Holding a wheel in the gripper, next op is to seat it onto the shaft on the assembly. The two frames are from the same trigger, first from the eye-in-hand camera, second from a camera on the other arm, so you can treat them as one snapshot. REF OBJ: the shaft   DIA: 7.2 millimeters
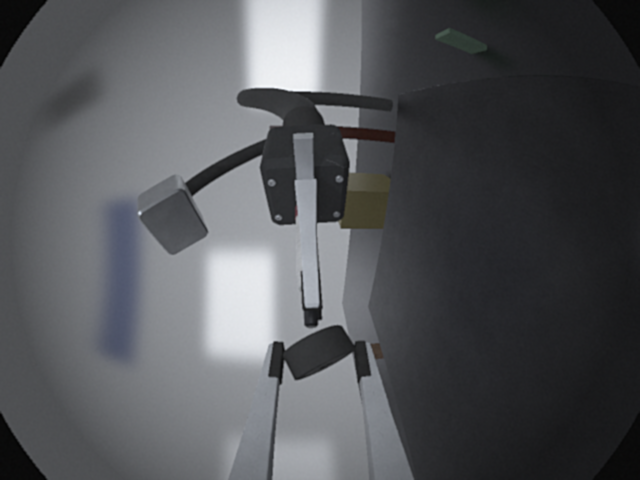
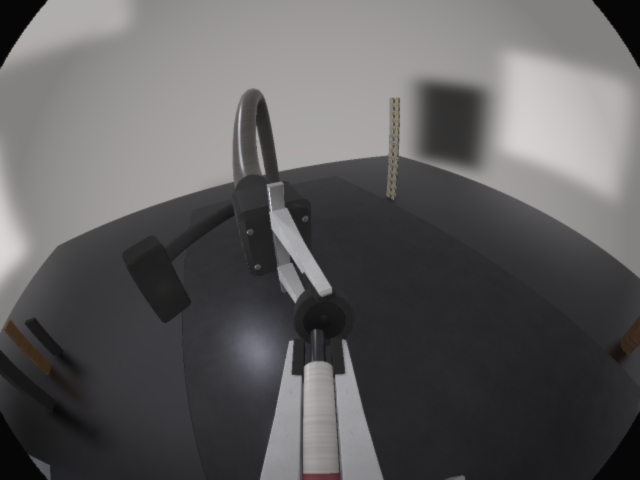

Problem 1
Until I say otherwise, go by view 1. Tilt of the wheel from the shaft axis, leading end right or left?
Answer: Left
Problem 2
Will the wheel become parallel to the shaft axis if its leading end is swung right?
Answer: Yes
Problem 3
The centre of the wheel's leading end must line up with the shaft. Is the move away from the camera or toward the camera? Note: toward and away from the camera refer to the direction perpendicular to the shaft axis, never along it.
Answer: Toward
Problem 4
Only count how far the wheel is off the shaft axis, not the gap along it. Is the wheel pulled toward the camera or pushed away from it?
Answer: pushed
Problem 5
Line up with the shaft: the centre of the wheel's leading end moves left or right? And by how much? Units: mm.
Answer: 0 mm
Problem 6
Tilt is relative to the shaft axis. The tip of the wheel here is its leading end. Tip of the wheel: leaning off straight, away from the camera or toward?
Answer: Away
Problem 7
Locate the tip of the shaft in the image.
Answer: (311, 327)
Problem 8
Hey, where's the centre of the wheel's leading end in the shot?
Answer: (312, 341)
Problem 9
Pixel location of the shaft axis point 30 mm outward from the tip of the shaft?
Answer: (315, 388)
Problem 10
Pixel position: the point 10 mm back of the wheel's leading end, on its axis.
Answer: (322, 358)
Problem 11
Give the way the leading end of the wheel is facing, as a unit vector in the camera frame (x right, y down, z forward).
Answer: [-0.47, -0.69, 0.55]
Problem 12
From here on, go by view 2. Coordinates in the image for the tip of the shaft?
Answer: (317, 331)
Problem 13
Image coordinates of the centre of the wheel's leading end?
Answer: (324, 321)
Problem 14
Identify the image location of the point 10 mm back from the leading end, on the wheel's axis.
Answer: (323, 313)
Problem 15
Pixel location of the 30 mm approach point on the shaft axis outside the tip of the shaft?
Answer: (316, 291)
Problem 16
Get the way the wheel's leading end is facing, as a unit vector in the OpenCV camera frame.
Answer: [0.06, 0.12, -0.99]
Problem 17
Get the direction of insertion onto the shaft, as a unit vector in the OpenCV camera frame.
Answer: [0.02, 0.51, -0.86]
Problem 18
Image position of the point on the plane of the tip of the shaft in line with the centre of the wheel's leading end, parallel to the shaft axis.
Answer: (325, 331)
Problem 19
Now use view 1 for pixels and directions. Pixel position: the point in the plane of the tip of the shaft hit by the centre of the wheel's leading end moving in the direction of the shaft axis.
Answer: (311, 329)
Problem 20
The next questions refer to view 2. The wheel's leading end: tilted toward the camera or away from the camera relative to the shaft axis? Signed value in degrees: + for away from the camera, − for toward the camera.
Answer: -23.9
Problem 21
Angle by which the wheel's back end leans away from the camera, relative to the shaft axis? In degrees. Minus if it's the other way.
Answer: 23.9
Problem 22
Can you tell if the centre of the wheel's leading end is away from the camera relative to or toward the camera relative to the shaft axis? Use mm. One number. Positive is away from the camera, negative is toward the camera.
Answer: 0
